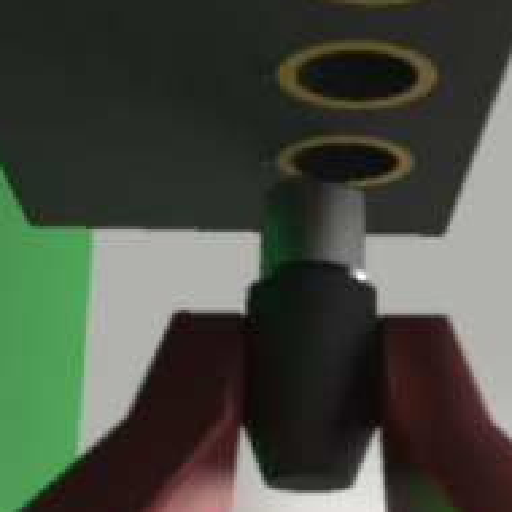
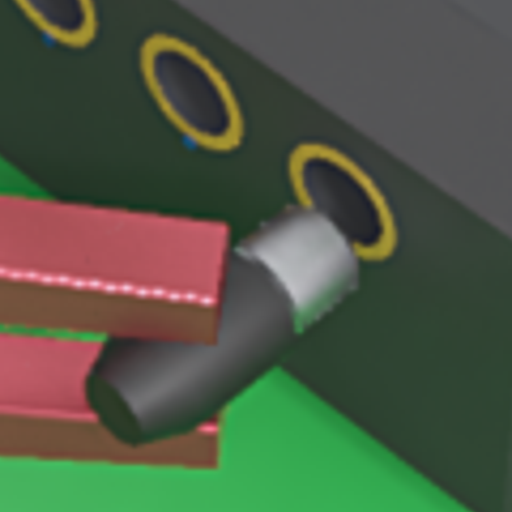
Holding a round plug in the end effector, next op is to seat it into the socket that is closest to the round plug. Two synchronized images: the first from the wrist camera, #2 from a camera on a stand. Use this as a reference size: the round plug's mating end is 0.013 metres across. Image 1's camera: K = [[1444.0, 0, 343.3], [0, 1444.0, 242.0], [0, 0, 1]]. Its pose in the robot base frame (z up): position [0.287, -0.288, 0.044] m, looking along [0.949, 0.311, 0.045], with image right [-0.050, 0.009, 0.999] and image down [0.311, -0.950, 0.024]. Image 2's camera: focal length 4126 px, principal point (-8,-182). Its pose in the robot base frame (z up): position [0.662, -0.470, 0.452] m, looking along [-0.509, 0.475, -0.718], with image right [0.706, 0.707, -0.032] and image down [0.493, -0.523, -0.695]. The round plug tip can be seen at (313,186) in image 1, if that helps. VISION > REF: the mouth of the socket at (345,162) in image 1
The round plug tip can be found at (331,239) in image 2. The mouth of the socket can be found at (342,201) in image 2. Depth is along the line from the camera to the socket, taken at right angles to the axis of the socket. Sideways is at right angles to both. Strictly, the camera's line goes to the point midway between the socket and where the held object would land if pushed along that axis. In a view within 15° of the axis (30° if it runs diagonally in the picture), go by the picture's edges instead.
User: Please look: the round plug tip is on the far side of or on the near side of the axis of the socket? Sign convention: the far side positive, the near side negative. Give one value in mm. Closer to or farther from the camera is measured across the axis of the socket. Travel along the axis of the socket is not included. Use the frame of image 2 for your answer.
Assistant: 3
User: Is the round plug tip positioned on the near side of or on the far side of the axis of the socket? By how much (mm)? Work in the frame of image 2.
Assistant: far side, 3 mm
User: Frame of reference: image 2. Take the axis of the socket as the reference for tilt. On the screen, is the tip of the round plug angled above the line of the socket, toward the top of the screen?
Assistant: No
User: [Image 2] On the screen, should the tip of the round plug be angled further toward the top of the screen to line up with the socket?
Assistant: Yes
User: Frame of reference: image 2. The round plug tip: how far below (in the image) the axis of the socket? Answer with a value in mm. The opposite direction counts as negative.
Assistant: 3
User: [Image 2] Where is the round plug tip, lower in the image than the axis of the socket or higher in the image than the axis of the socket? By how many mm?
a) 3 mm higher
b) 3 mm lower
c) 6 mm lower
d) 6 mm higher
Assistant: b
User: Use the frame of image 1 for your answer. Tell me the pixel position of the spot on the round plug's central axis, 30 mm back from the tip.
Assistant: (310,421)
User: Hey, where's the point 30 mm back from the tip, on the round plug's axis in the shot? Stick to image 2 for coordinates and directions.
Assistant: (157,375)
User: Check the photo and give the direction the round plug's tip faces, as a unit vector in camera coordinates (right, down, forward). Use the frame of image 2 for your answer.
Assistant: [0.74, -0.50, 0.45]
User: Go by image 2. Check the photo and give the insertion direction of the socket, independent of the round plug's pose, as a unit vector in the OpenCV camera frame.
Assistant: [0.71, -0.52, 0.48]
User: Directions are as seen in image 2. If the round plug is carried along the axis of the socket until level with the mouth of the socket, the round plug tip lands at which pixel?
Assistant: (347,225)
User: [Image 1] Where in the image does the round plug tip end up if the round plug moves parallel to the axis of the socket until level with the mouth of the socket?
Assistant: (313,164)
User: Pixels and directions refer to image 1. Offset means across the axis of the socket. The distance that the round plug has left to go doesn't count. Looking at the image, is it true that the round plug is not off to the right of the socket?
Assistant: Yes
